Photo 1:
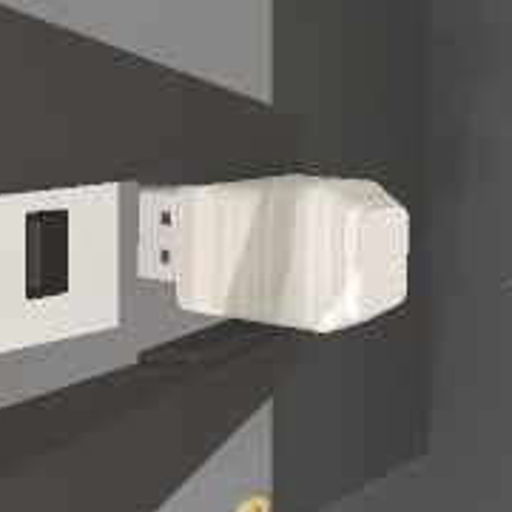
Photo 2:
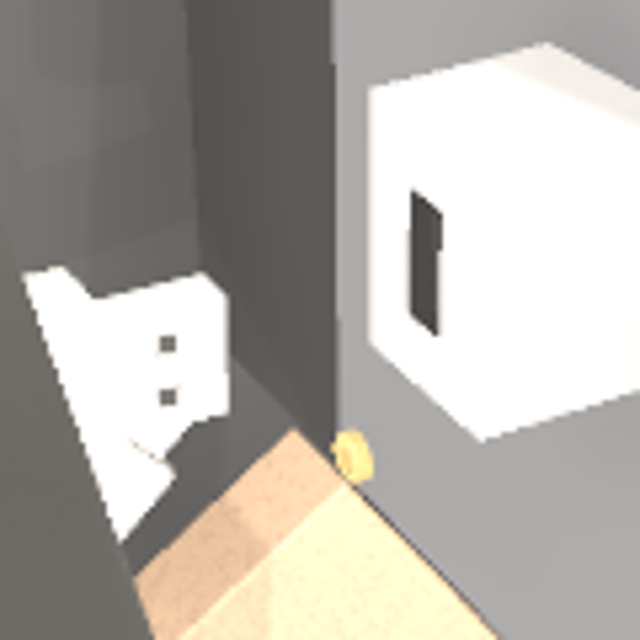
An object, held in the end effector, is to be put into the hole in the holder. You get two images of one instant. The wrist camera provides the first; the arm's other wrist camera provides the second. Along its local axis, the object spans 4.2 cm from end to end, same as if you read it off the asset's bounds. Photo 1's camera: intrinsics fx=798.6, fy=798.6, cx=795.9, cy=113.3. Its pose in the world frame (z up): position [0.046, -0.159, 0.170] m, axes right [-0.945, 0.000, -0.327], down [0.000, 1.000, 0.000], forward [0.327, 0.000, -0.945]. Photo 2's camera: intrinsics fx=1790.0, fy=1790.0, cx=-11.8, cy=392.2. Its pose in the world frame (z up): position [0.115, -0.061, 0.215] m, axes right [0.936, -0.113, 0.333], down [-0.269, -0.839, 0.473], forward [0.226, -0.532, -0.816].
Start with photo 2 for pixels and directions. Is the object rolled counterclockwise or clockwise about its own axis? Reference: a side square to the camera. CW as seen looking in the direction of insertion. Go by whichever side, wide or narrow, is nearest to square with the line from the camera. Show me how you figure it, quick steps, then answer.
Across its leading end, its midline runs from (215, 283) to (217, 401)
Square to the camera, that would run from (198, 276) to (233, 409)
So it's rolled about 33° clockwise
Answer: clockwise
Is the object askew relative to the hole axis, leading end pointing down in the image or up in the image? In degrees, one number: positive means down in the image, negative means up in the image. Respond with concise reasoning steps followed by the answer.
Leading end at (216, 343)
10 mm back along its center line: (110, 370)
If it were straight, that would be at (110, 373)
The difference has a component of 3.0 px up in the image
At about 11.62 px/mm, that's 3.0 / 11.62 = 0.3 mm
Its tail end leans asin(0.3 / 10) = 2° that way, so its leading end points down in the image
Answer: 2
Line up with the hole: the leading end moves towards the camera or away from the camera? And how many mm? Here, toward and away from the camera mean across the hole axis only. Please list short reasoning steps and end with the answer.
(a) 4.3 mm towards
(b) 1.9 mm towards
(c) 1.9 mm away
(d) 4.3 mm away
Photo 2: leading end at (216, 343), hole at (424, 263)
Photo 1: leading end at (155, 231), hole at (47, 253)
Let g be the gap along the axis, d the offset away from photo 2's camera, and s the offset downward in photo 2
s ≈ 1.6 mm
In photo 2 it looks 18.8 mm out along the axis: 0.89 g + 0.46 d = 18.8
In photo 1 it looks -4.3 mm across the axis (down is positive): -0.75 d - 0.66 s = -4.3
Solving: g = 18.9 mm, d = 4.3 mm
Answer: a
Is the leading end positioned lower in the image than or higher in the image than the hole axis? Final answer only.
lower
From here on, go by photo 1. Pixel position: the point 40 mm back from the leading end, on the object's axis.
(370, 256)
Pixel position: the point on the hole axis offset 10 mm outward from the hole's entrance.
(91, 257)
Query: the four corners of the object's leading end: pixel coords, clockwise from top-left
(138, 191), (172, 188), (170, 270), (136, 276)
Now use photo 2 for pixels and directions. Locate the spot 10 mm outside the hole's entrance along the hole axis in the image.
(322, 293)
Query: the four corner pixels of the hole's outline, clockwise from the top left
(409, 186), (442, 210), (439, 340), (408, 313)
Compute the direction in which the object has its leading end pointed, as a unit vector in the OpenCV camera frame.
[0.94, -0.24, 0.24]
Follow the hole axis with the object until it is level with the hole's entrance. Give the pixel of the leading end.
(407, 287)
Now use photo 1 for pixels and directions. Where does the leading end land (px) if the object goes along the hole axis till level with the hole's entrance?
(69, 225)
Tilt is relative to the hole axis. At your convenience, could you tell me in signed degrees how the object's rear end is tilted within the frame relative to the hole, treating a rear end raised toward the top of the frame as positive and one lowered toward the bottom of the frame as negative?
-2°
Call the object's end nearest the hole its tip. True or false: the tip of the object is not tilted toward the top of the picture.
False
